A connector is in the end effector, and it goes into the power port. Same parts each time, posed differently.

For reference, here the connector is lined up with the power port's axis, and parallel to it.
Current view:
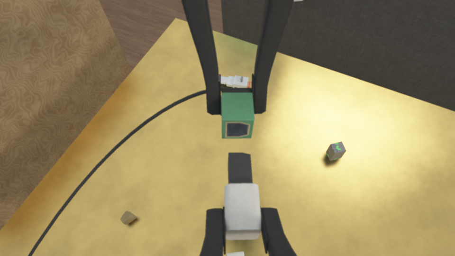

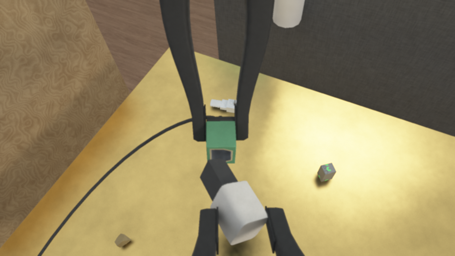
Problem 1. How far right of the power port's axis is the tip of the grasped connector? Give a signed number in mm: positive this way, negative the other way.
-4.8

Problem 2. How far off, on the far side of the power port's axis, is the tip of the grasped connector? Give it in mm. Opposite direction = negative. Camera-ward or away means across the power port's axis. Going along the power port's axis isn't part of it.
-14.6

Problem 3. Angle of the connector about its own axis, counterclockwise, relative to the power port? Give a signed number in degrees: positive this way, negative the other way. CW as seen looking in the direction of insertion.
-24

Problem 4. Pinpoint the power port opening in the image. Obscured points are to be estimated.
[221, 155]

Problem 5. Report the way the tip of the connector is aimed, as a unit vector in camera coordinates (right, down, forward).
[-0.46, -0.67, 0.59]

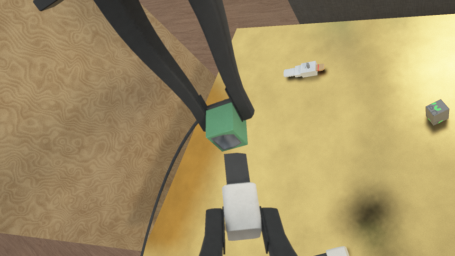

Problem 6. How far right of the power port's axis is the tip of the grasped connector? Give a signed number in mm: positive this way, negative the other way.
4.0

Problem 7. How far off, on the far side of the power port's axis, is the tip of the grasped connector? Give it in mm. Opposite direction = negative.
-7.5

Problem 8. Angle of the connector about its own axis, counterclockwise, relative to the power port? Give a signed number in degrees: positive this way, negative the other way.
-25

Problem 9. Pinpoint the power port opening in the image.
[227, 141]

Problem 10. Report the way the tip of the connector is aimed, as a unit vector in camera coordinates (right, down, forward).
[-0.09, -0.83, 0.55]

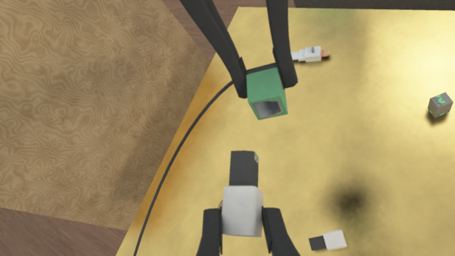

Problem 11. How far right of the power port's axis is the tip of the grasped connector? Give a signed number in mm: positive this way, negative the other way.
-13.5

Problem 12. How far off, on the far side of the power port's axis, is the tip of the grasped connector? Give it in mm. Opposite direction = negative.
2.4

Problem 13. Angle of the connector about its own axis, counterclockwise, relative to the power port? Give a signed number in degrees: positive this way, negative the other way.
-3

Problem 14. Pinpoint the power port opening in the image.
[268, 108]

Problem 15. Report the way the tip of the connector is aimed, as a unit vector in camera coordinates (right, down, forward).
[0.06, -0.93, 0.36]

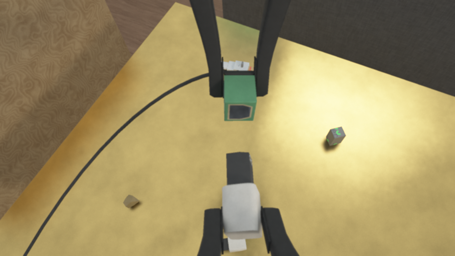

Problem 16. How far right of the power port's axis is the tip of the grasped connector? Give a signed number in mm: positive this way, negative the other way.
-1.3

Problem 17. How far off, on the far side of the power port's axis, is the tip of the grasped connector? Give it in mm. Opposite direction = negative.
1.0

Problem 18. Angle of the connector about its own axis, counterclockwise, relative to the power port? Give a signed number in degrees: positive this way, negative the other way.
15

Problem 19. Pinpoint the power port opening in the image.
[239, 112]

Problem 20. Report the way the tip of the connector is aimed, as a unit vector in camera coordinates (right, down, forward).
[-0.02, -0.86, 0.51]

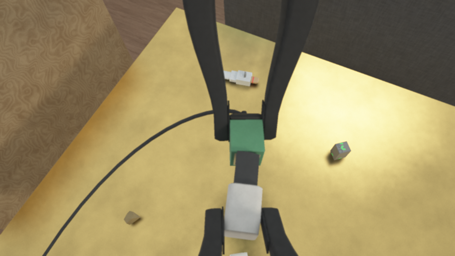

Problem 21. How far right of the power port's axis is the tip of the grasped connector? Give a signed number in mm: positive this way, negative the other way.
0.5

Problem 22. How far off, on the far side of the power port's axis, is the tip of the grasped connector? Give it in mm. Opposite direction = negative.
-5.0

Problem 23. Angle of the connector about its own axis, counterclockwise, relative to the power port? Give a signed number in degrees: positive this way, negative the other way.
0

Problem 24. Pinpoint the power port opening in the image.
[246, 159]

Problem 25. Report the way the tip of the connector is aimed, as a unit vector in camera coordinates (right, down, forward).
[0.12, -0.87, 0.48]

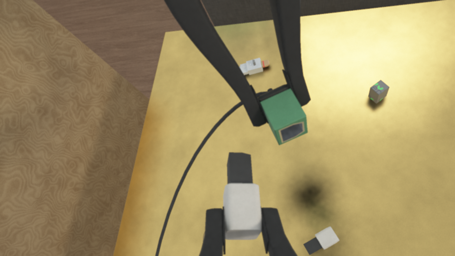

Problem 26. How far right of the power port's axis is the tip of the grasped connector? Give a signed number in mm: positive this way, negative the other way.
-31.3

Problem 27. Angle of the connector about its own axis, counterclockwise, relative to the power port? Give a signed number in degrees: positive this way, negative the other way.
-21

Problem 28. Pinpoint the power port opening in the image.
[292, 131]

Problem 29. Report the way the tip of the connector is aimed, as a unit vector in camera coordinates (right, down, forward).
[-0.02, -0.84, 0.55]
